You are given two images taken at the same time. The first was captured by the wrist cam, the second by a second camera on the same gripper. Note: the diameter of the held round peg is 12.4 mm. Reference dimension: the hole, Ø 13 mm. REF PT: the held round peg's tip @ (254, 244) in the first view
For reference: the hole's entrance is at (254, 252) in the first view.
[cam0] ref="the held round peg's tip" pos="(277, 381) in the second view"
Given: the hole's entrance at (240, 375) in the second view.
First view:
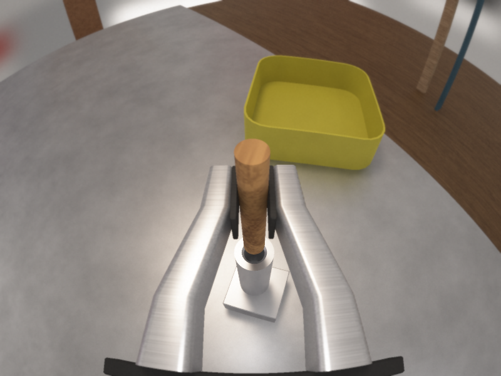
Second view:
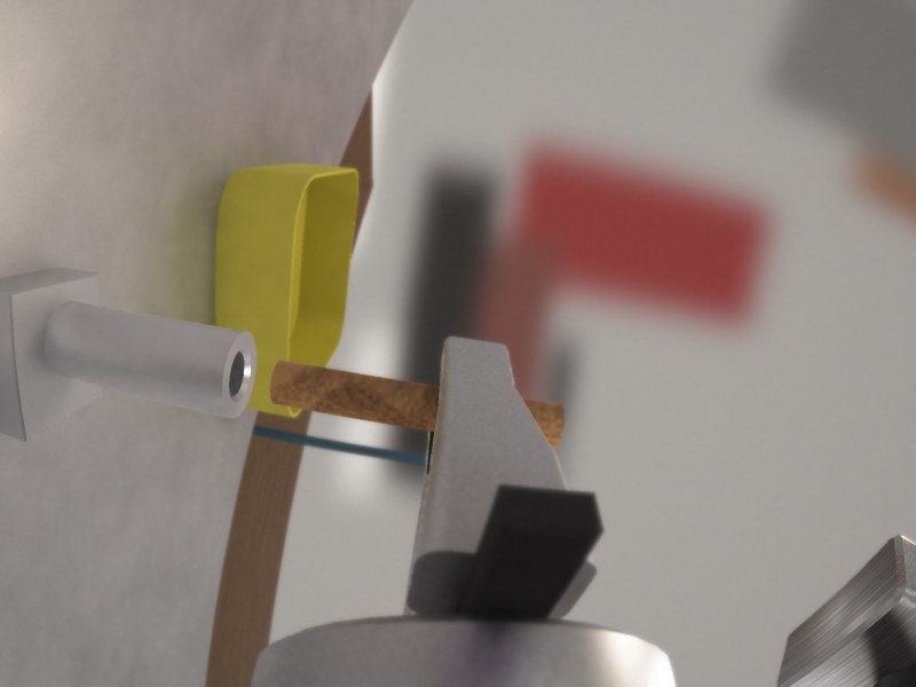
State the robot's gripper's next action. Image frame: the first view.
It's lined up and straight, so slide it straight in.
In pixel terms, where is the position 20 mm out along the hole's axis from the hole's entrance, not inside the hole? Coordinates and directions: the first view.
(254, 238)
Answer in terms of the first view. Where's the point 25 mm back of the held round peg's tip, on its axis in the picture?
(253, 224)
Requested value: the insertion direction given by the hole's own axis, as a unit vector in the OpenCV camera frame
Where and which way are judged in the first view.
[0.02, 0.60, 0.80]
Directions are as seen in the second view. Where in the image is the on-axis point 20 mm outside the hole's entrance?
(306, 387)
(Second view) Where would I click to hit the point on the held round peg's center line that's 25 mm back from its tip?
(364, 397)
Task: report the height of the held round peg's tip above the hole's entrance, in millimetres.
11.5
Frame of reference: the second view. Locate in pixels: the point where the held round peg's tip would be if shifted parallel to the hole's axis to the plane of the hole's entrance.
(240, 374)
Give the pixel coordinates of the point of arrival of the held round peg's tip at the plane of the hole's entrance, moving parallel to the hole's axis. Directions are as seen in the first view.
(254, 252)
